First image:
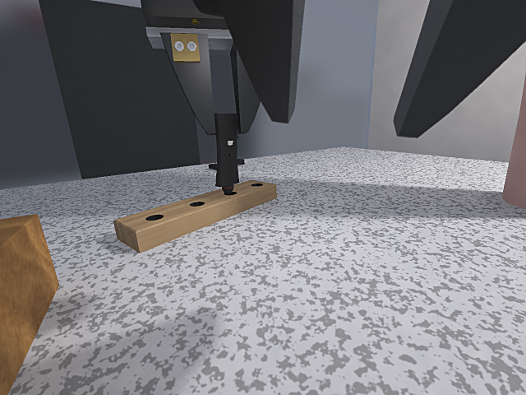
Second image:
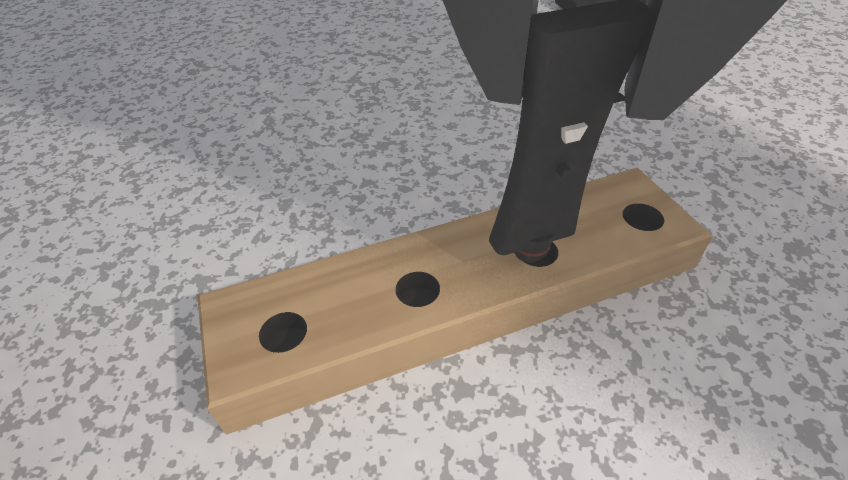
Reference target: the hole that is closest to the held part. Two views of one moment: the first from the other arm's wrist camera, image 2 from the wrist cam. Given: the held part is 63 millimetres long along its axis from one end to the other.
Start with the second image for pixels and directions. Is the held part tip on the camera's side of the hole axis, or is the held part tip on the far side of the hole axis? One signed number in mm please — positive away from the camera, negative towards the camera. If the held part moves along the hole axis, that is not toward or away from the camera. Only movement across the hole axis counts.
-4

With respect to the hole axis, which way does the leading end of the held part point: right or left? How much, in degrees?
3° left

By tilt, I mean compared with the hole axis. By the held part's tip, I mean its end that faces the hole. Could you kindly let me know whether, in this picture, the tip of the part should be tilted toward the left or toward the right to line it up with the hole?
The tip should be tilted toward the right.

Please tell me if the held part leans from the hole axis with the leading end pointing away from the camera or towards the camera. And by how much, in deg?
1° away

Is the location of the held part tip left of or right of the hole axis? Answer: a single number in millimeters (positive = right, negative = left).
-2

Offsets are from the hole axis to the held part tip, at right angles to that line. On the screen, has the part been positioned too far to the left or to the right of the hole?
It has been positioned too far to the left.
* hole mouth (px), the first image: (230, 193)
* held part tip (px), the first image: (227, 192)
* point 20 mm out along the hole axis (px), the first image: (228, 170)
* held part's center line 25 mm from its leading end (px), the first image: (227, 162)
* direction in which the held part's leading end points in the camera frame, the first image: [-0.02, 0.95, 0.30]
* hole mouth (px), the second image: (536, 250)
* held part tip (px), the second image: (527, 252)
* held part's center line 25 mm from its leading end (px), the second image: (547, 181)
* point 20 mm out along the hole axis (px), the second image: (548, 195)
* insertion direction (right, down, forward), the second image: [0.03, 0.69, 0.72]
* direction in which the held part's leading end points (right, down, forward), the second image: [-0.02, 0.66, 0.75]
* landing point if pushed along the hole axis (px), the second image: (526, 258)
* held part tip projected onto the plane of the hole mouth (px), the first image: (228, 194)
